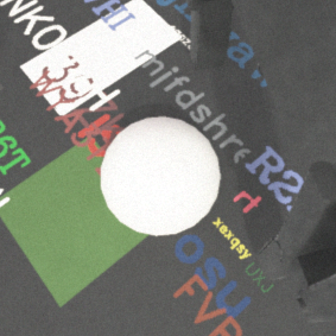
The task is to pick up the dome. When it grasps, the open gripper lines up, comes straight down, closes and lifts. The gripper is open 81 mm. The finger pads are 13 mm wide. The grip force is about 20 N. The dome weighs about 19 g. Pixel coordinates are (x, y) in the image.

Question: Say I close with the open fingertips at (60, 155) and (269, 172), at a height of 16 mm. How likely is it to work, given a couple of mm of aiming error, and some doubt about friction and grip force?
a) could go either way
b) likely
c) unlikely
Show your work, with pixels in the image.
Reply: Way in: clear.
The fingers overlap it by 9 mm from their tips.
They meet a corner or a slope.
That's too steep for friction to hold.
Answer: c
